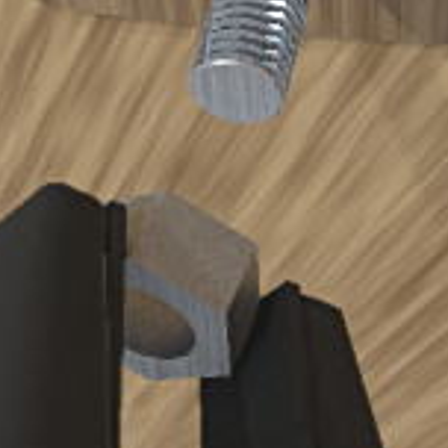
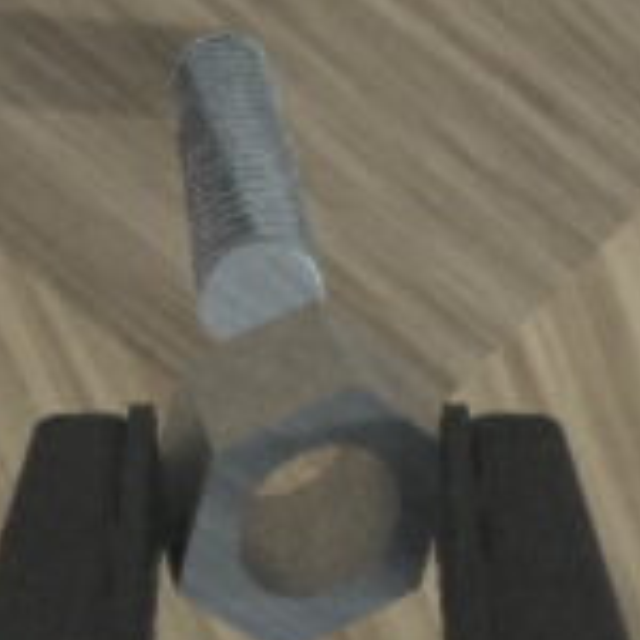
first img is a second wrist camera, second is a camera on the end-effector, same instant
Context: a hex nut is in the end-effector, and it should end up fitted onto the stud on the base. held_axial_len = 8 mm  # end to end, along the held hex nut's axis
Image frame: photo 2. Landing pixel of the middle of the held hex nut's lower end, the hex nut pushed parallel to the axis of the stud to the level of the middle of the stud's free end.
(250, 261)
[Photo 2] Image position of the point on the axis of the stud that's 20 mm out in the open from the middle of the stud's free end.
(296, 499)
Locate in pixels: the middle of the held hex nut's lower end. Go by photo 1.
(176, 254)
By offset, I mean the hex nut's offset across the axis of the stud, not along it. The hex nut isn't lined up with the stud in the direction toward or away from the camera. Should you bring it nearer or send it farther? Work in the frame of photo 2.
Farther
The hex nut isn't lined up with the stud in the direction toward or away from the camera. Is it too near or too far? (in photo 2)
Too near
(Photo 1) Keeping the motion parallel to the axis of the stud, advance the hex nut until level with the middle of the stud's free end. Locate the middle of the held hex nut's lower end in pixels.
(219, 111)
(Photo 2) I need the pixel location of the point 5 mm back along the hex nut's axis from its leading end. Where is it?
(302, 480)
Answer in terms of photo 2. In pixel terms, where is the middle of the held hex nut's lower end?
(279, 425)
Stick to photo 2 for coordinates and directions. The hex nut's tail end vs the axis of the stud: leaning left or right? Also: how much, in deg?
right, 9 degrees
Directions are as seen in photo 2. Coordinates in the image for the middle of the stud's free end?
(261, 301)
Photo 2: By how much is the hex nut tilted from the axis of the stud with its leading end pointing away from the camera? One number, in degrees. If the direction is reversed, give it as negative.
-2
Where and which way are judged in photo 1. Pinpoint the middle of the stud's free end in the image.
(235, 94)
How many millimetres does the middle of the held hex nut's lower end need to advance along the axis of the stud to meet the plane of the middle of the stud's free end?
18 mm
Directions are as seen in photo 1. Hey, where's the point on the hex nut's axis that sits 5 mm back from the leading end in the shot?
(155, 294)
